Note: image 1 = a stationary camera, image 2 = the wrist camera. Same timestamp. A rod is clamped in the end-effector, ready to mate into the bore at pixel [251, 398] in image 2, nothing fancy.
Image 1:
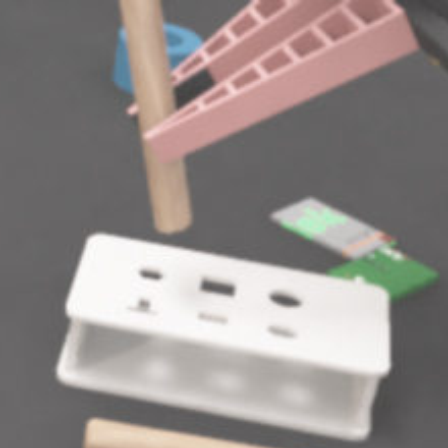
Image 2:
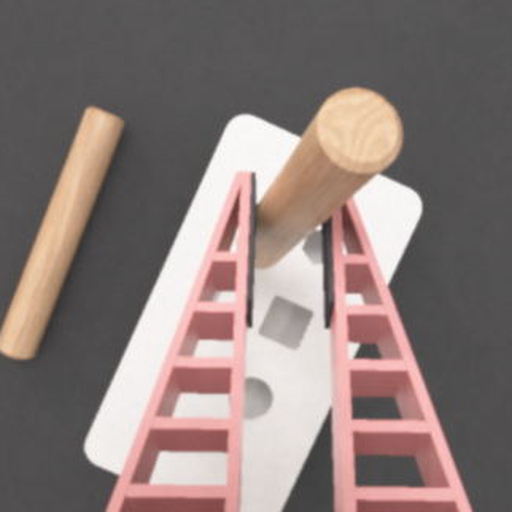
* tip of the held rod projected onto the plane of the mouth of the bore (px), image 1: (160, 298)
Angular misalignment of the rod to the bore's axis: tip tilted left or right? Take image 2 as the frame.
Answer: left
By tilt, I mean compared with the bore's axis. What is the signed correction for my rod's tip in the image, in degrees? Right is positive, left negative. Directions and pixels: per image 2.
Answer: 11°
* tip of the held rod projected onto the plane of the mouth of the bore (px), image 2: (261, 238)
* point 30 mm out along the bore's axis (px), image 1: (308, 211)
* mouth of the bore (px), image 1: (286, 298)
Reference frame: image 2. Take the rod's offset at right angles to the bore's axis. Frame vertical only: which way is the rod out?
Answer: Toward the top
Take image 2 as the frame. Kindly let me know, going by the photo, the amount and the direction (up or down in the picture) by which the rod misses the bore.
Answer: Up, 40 mm
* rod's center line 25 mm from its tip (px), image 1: (161, 145)
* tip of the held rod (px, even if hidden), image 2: (259, 245)
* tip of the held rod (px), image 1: (174, 226)
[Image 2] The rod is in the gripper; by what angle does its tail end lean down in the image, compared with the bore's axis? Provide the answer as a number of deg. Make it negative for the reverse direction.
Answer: -15
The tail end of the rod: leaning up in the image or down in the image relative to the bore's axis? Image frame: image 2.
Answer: up
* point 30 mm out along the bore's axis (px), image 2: (247, 439)
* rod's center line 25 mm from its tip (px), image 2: (283, 218)
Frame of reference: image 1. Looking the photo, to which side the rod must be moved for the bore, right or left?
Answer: Right
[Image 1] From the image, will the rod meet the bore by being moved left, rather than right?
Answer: No
